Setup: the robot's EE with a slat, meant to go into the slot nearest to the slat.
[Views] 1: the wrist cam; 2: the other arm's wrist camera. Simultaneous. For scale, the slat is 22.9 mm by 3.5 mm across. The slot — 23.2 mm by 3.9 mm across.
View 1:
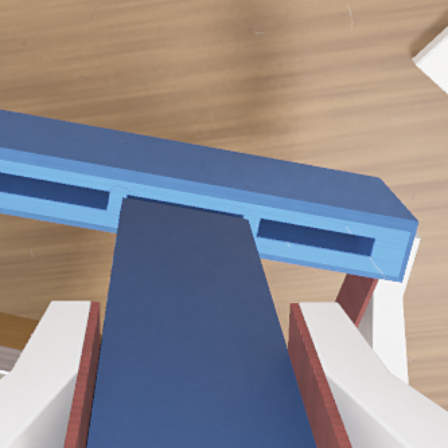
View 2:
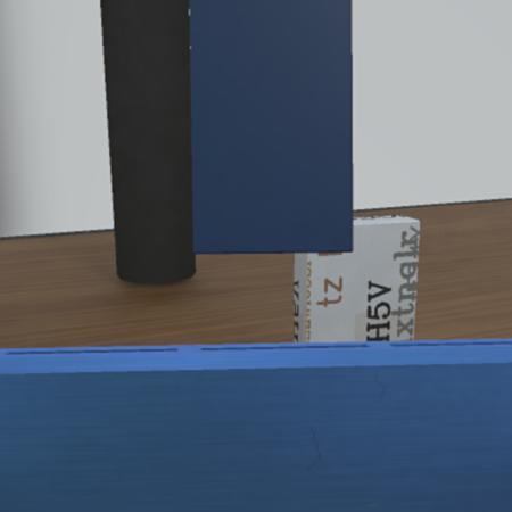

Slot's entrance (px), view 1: [183, 214]
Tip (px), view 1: [183, 217]
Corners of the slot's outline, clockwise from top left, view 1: [127, 195], [243, 215], [239, 233], [123, 213]
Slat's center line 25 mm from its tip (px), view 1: [188, 275]
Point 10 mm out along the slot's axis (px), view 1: [185, 233]
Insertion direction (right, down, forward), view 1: [-0.01, -0.23, 0.97]
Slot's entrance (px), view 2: [285, 346]
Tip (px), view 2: [272, 253]
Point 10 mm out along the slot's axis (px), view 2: [284, 275]
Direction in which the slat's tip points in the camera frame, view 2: [0.01, 1.00, 0.04]
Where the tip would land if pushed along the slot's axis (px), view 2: [273, 343]
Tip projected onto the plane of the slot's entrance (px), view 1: [181, 194]
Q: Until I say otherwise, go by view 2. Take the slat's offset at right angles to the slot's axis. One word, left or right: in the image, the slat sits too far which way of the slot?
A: left
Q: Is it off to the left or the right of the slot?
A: left
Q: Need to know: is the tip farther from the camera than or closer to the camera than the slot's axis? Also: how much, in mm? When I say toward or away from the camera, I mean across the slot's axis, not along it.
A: 4.0 mm farther
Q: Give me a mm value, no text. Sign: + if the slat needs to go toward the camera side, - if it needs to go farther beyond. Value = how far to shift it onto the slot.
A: 4.0
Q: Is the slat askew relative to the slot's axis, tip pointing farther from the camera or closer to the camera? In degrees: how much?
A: 0.1 deg farther
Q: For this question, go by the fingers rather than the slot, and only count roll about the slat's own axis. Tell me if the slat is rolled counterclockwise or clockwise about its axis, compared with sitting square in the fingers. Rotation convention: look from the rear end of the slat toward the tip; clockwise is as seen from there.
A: Clockwise
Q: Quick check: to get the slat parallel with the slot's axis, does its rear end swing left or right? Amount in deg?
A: 0.1 deg left
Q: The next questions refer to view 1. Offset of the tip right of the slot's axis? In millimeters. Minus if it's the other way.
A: 0.0
